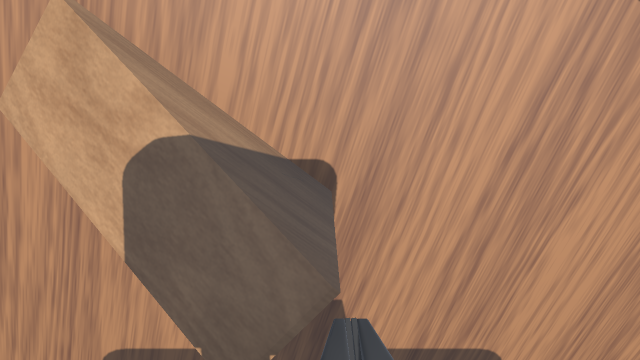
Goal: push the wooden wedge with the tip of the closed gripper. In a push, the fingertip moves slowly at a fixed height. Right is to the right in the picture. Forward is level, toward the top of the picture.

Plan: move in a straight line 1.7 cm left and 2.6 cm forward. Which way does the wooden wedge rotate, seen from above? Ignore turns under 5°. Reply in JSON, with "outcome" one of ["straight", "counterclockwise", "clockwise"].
{"outcome": "counterclockwise"}
